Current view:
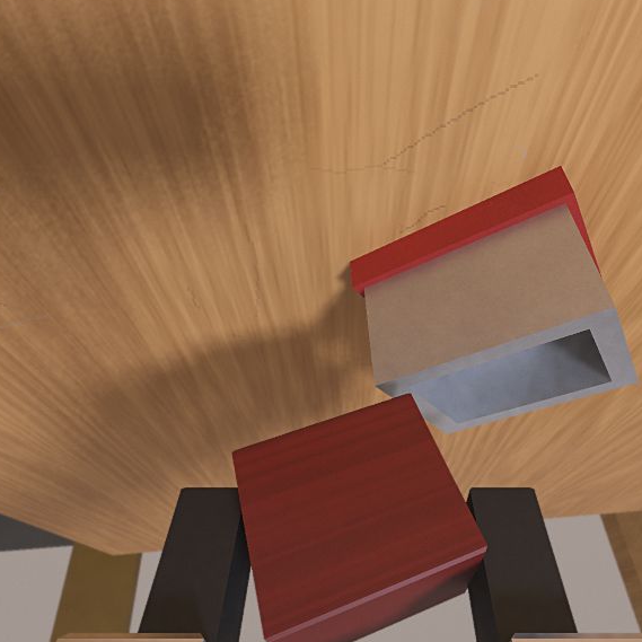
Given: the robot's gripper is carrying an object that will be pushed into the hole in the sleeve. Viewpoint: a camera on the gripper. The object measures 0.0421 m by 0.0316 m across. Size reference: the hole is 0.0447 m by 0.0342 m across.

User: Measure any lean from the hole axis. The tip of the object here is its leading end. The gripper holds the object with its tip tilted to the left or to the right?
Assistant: The tip is tilted to the left.
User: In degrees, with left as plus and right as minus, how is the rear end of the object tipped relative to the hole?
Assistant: -16.2°
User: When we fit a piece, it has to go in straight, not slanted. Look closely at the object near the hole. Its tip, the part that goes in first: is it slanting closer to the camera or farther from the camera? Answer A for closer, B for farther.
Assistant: B
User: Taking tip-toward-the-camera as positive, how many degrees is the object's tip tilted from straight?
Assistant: -6.1 degrees
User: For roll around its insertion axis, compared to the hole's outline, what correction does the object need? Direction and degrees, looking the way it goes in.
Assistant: Counterclockwise 31.3°
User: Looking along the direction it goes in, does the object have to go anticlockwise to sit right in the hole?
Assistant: Yes
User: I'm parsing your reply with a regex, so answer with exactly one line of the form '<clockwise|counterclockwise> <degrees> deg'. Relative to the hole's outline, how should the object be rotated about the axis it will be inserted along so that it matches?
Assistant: counterclockwise 31.3 deg
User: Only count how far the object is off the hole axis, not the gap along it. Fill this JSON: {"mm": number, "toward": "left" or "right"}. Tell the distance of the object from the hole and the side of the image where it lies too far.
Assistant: {"mm": 48.8, "toward": "left"}
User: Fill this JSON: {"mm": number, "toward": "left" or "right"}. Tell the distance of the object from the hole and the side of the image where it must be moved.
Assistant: {"mm": 48.8, "toward": "right"}
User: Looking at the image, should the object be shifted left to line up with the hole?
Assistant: No
